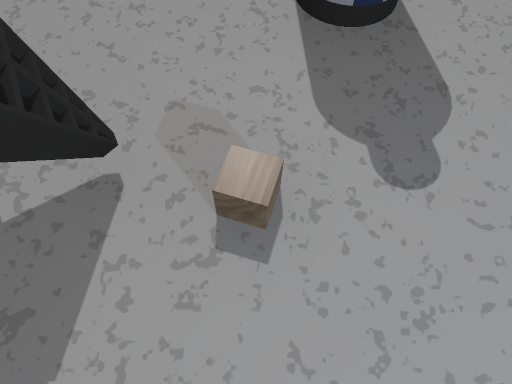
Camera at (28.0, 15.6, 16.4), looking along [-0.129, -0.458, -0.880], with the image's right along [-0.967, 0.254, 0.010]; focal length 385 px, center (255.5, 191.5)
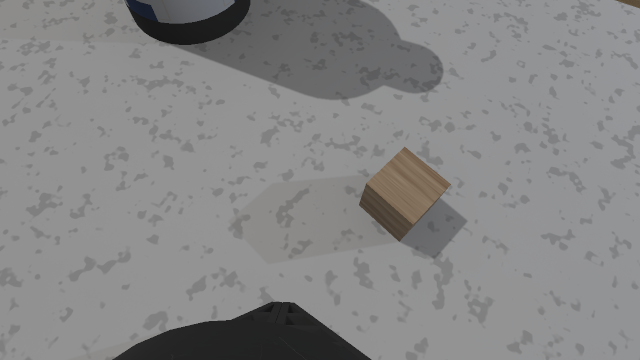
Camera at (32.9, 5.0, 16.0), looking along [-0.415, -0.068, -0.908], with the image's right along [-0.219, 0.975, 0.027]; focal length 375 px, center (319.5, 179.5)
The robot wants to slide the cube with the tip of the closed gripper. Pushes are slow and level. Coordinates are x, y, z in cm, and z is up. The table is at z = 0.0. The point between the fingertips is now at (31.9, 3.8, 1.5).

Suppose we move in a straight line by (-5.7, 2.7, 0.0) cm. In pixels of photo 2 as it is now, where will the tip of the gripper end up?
(378, 191)

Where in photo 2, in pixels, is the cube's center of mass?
(401, 195)

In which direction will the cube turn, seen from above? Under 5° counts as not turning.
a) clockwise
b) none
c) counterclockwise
a
